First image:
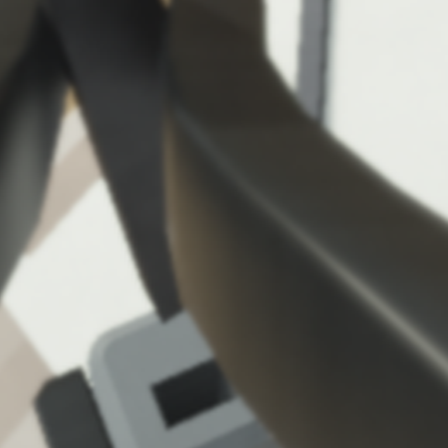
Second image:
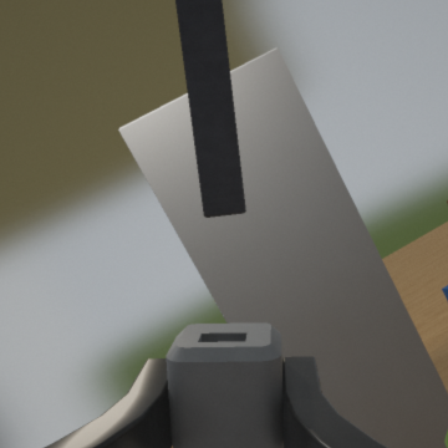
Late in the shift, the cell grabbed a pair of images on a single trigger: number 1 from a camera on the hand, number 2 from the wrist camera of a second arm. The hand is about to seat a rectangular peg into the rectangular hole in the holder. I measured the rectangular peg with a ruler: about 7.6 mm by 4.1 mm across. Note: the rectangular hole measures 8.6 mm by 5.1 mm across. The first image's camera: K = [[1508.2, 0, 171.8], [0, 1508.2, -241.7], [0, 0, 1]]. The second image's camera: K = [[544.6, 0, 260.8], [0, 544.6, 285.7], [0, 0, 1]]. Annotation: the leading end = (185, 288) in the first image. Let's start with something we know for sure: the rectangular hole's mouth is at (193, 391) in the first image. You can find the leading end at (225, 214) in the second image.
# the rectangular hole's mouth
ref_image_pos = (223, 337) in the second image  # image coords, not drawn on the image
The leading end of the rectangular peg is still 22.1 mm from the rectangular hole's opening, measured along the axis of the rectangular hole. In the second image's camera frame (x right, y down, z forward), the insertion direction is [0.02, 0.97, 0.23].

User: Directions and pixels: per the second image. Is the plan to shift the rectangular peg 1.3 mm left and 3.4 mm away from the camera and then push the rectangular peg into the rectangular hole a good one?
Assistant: No. That move goes the wrong way. Swing the rectangular peg's back end 5 degrees right, pivoting on its leading end. Twist it 6 degrees clockwise, as seen from its back end. Move the rectangular peg 1.3 mm left and 3.4 mm towards the camera. Then slide it straight in.
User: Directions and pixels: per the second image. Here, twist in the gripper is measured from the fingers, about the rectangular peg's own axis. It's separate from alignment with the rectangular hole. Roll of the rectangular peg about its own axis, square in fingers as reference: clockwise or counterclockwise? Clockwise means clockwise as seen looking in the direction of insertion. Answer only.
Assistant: counterclockwise
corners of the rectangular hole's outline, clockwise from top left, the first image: (148, 385), (219, 354), (238, 397), (166, 430)
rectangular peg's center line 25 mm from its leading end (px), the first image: (158, 197)
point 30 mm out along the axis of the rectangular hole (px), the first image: (189, 296)
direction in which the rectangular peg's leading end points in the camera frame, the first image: [0.10, 0.60, 0.80]
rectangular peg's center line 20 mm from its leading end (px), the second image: (210, 99)
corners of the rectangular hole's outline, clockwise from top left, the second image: (201, 333), (247, 332), (245, 341), (197, 342)
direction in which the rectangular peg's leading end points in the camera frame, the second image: [0.11, 0.97, 0.23]
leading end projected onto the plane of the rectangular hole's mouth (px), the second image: (229, 331)
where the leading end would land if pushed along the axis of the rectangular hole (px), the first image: (188, 358)
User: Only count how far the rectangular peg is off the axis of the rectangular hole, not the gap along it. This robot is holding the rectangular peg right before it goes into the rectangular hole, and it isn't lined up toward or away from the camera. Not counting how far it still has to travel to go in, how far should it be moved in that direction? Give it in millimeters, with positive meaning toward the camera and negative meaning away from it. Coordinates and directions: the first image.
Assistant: +3.6 mm
